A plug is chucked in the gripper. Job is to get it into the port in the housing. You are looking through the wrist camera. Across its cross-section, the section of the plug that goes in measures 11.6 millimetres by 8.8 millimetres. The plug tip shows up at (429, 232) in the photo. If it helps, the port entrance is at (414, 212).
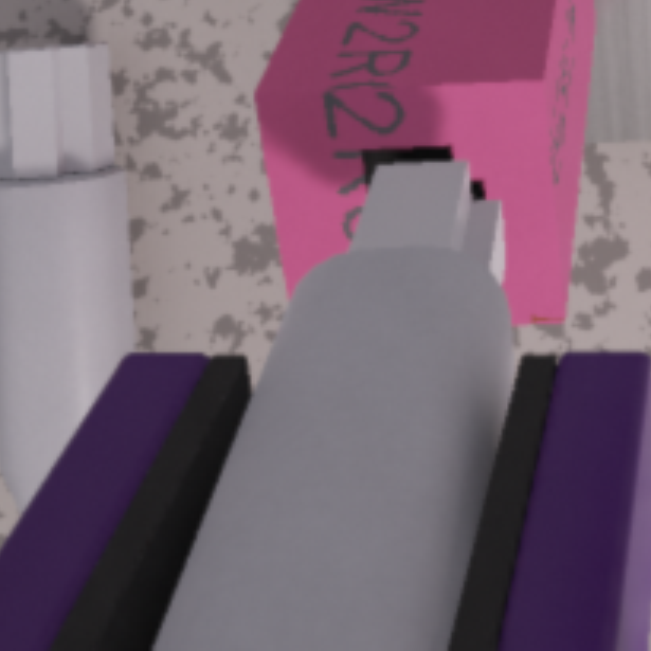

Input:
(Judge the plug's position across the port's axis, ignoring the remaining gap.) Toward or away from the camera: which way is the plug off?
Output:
Toward the camera
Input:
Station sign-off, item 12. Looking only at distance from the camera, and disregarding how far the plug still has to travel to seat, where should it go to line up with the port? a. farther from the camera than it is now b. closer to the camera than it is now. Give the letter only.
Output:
a
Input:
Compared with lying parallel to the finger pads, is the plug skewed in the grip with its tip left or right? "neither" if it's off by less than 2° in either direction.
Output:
left
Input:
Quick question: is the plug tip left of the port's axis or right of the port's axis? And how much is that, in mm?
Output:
1 mm right
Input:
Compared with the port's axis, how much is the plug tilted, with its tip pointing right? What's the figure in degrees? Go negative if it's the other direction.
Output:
0
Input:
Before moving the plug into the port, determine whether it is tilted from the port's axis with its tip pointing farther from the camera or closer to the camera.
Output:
farther
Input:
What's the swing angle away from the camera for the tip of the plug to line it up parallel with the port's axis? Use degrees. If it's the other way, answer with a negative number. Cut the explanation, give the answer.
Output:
-8
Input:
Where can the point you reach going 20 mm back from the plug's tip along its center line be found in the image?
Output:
(391, 385)
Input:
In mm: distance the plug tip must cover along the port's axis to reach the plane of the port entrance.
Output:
9 mm
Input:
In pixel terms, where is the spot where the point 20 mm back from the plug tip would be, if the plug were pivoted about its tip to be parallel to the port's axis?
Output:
(383, 420)
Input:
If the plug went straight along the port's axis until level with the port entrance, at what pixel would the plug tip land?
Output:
(444, 168)
